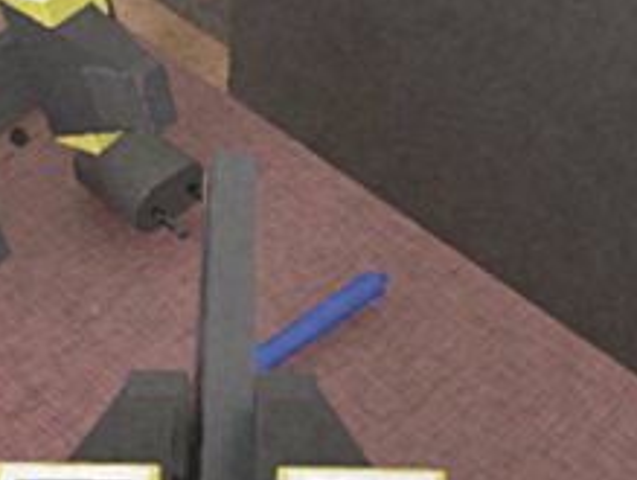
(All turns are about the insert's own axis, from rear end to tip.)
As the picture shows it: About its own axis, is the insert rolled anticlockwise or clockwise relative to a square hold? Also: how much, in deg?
18.1 deg clockwise

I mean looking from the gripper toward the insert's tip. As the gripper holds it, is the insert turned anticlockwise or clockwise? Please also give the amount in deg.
18.1 deg clockwise
